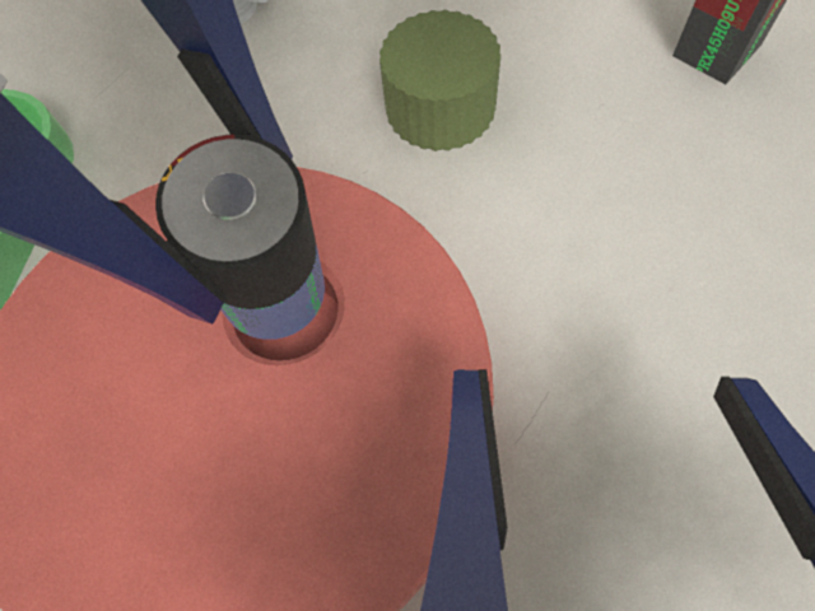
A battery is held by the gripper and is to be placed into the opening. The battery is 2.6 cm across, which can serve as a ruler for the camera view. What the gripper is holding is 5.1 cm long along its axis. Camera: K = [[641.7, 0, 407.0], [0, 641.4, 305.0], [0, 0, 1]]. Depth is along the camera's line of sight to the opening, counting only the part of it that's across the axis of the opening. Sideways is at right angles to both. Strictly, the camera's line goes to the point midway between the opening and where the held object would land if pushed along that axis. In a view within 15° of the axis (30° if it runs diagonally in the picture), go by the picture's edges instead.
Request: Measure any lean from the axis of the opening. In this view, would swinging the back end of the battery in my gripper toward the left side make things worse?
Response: No
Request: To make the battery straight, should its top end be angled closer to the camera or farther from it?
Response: It should be angled farther from the camera.
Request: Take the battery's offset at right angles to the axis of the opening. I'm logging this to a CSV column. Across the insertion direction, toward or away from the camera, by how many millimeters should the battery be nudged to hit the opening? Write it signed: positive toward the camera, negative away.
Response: 2.7
